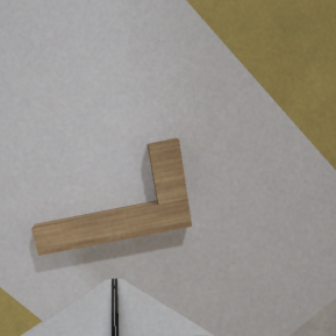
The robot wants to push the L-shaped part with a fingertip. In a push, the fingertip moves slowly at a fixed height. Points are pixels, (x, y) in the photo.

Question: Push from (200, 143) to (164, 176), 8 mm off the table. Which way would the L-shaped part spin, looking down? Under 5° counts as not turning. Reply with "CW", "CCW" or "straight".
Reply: straight
